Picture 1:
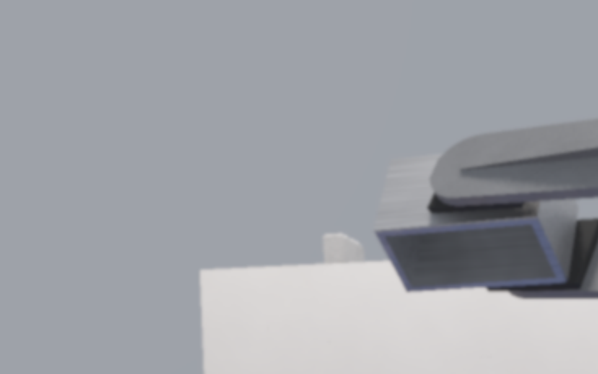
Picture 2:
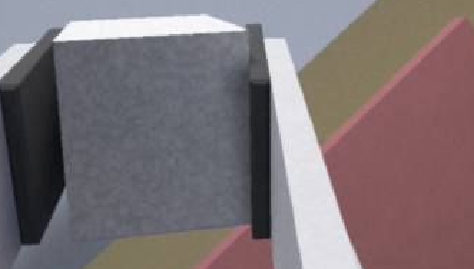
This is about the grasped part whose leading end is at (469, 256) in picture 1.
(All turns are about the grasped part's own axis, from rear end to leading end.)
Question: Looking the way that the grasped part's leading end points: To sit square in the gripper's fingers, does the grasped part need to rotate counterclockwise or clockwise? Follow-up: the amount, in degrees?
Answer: clockwise, 10 degrees
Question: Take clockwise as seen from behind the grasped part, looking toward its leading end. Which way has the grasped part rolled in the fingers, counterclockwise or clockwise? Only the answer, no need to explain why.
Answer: counterclockwise
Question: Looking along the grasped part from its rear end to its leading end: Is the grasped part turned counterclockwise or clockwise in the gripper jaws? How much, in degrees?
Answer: counterclockwise, 10 degrees
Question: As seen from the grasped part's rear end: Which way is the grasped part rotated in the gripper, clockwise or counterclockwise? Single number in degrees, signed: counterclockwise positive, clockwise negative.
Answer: 10
